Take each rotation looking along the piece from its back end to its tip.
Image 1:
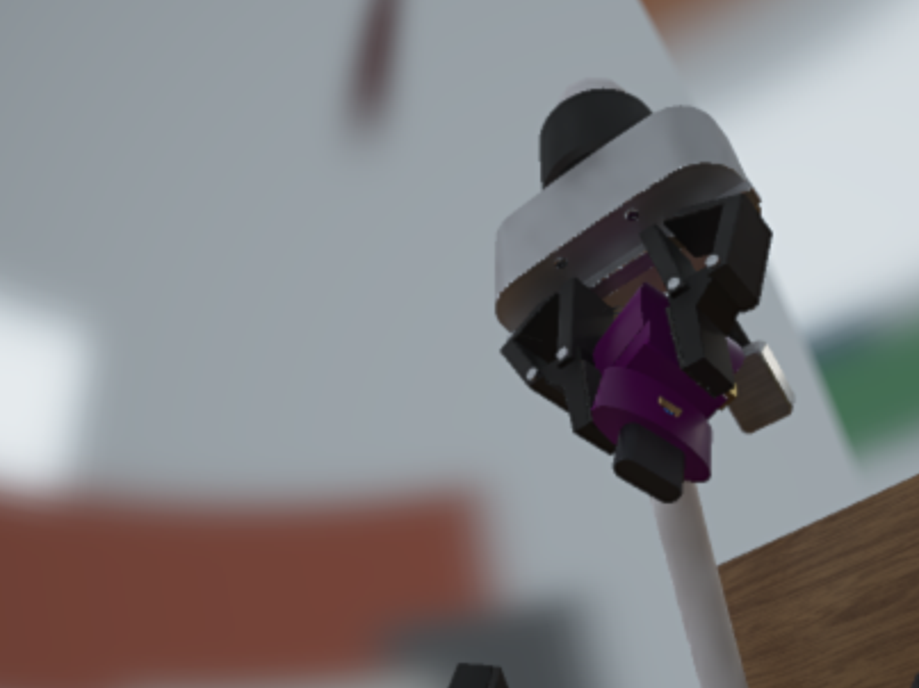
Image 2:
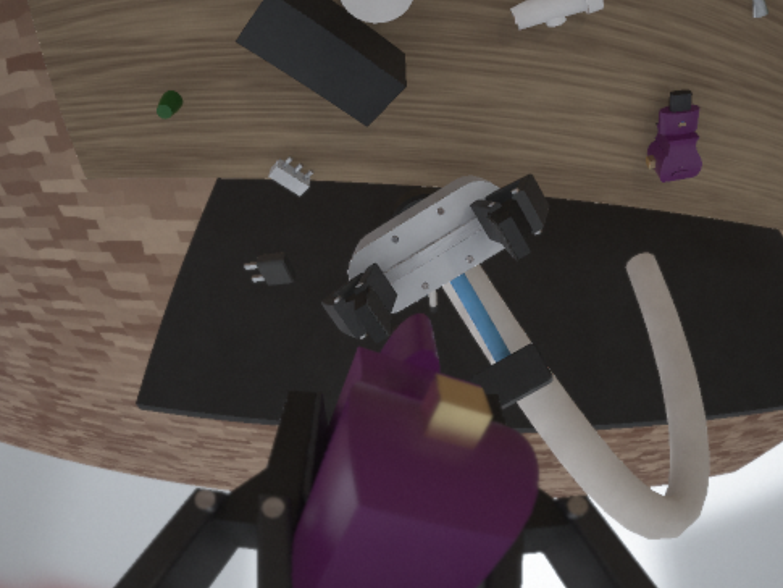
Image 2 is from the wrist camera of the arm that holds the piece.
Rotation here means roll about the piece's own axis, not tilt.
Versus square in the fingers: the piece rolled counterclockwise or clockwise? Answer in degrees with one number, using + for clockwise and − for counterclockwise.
20
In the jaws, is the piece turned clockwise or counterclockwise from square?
Clockwise
